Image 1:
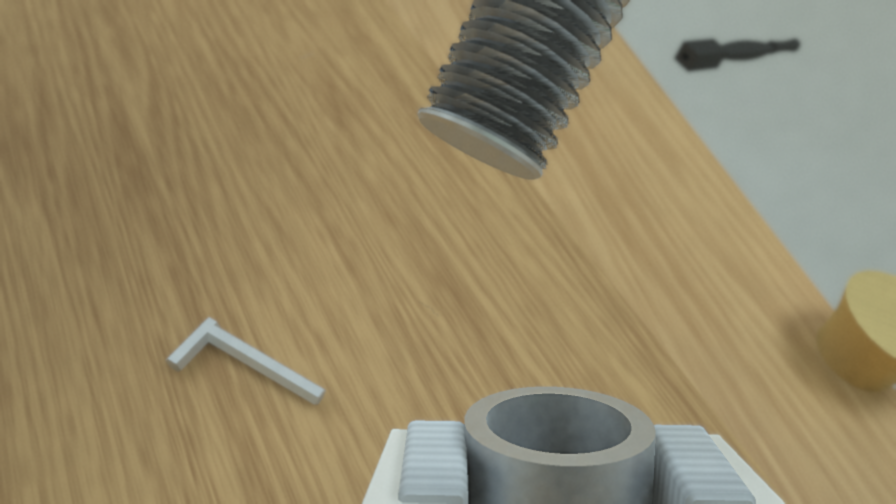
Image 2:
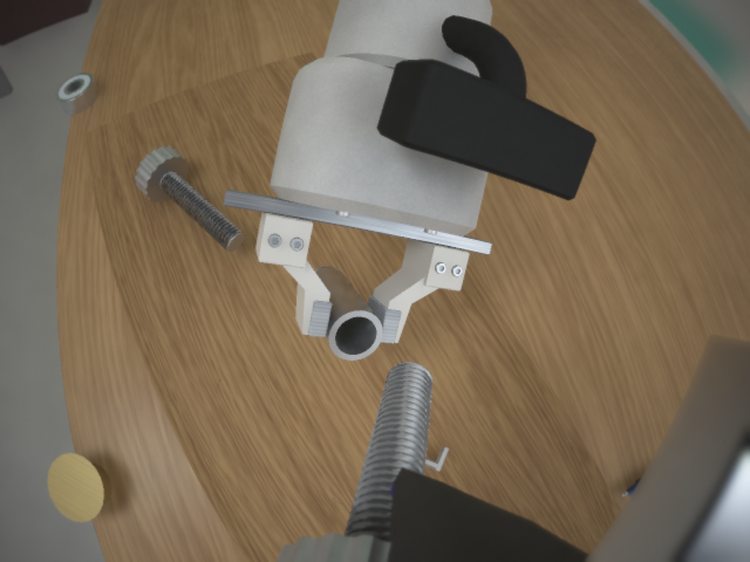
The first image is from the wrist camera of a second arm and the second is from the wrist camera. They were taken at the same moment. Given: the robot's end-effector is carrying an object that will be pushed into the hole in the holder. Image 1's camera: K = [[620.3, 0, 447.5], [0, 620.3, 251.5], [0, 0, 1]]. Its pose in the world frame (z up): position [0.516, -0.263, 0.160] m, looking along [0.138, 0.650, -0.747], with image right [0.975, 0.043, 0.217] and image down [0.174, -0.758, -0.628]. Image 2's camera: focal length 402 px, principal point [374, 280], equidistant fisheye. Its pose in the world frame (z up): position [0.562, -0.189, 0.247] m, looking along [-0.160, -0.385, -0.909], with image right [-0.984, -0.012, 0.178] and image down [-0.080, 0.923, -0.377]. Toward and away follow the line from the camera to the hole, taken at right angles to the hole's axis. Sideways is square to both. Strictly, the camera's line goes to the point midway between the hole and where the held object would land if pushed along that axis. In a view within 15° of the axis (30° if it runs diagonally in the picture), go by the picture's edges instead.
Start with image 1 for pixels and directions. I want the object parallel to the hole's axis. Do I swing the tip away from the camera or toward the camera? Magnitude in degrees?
11° away
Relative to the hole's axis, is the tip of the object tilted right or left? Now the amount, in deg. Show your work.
Tip at [477, 150]
10 mm back along its center line: [518, 69]
If it were straight, that would be at [476, 56]
The difference has a component of 40.7 px right
At about 9.13 px/mm, that's 40.7 / 9.13 = 4.5 mm
Its back end leans asin(4.5 / 10) = 27° that way, so its tip points left
So: 27° left
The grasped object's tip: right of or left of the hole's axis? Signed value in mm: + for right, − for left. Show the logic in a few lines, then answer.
Tip at [477, 150], hole at [557, 420]
Gap along the axis ≈ 32.0 mm
Pushed straight in, it lands at [478, 422]
Its miss has a component of 79.3 px left
Scale that way ≈ 8.44 px/mm
Offset = 79.3 / 8.44 = 9.4 mm
So: -9.4
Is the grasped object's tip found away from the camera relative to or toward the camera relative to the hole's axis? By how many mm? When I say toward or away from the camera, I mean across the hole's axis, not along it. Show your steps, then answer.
Image 1: tip at [477, 150], hole at [557, 420]
Image 2: tip at [409, 380], hole at [356, 336]
Let g be the gap along the axis, d the offset away from image 1's camera, and s the offset to the right in image 1
s ≈ -9.4 mm
In image 1 it looks 28.5 mm out along the axis: 0.92 g + 0.4 d + 0.03 s = 28.5
In image 2 it looks 7.5 mm across the axis (right is positive): -0.73 d - 0.69 s = 7.5
Solving: g = 31.9 mm, d = -1.4 mm
So: 1.4 mm toward
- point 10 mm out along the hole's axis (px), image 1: [558, 339]
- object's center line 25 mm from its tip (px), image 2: [401, 428]
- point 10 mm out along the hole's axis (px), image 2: [363, 348]
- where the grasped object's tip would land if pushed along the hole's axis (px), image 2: [378, 336]
